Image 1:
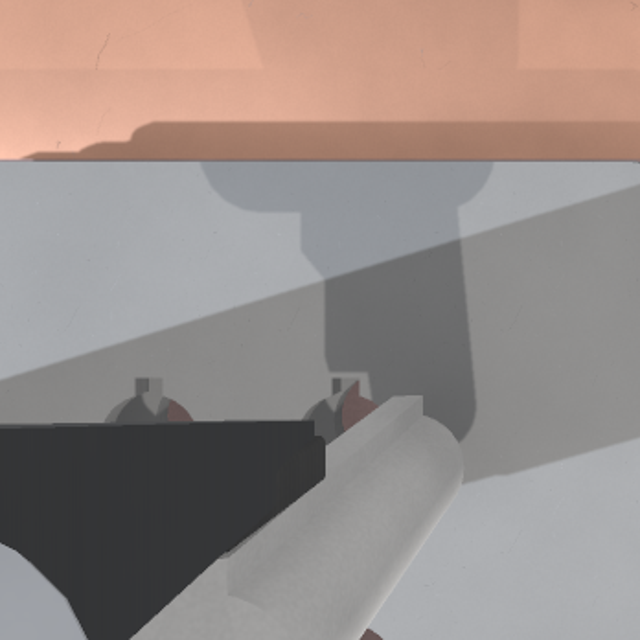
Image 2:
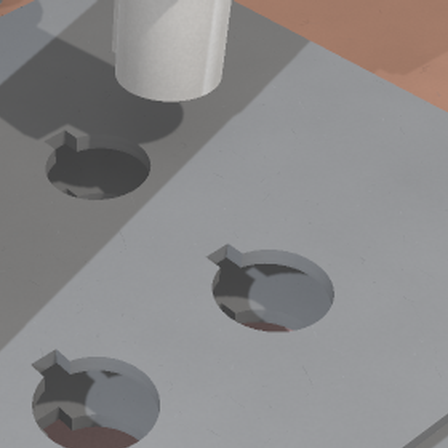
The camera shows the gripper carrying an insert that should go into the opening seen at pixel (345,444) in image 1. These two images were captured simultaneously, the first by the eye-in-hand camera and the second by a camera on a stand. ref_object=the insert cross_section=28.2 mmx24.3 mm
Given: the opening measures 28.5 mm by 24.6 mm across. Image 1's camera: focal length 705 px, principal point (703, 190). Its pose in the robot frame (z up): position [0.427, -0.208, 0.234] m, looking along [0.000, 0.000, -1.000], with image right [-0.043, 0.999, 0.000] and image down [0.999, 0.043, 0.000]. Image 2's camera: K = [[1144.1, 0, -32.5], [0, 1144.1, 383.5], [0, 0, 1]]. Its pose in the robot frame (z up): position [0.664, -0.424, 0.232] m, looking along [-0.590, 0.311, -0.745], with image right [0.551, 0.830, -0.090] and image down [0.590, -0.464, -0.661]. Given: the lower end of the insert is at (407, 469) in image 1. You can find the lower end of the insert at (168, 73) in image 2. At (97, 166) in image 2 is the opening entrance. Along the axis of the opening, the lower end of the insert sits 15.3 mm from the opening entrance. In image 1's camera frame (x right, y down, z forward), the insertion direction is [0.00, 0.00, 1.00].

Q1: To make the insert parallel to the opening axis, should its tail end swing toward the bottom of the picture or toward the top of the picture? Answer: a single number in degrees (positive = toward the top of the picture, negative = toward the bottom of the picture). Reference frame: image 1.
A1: -1

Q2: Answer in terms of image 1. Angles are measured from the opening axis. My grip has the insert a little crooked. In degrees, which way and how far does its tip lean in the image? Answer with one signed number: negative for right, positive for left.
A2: 4°

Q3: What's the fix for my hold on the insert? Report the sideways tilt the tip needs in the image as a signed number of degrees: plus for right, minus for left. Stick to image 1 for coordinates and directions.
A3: 4°

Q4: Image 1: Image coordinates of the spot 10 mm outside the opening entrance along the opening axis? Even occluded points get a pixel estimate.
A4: (323, 460)

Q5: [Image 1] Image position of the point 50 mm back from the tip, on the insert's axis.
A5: (291, 595)

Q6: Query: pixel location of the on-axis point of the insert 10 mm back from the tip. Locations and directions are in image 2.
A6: (171, 33)

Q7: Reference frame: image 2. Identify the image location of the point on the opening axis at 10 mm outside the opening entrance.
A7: (97, 131)

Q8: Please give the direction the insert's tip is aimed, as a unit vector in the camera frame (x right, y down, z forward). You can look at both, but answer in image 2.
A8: [0.04, 0.70, 0.71]

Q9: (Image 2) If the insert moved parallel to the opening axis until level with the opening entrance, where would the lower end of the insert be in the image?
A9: (165, 128)

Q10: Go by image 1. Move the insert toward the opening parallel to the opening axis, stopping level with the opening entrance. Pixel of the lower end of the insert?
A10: (434, 444)
